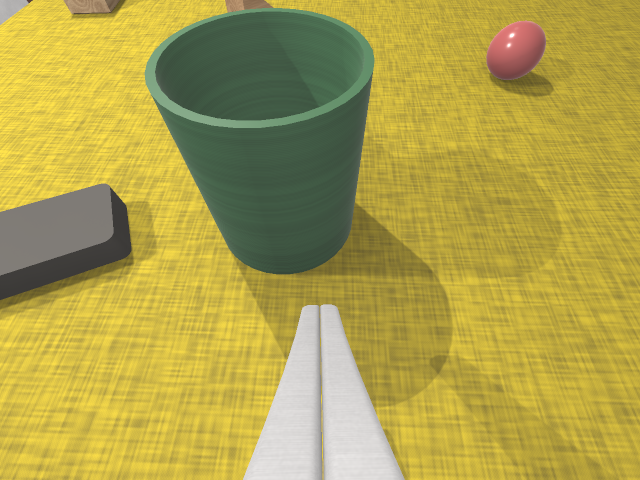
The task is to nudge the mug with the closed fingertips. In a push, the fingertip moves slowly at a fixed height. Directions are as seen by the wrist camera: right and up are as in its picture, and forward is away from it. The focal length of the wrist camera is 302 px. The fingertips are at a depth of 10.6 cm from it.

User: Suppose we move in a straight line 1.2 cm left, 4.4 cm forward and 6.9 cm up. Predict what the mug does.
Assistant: It slides, and turns counterclockwise by about 10° (seen from above).

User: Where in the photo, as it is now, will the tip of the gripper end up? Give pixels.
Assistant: [295, 150]

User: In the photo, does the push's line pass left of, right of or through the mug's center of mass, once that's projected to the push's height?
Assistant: Right of it
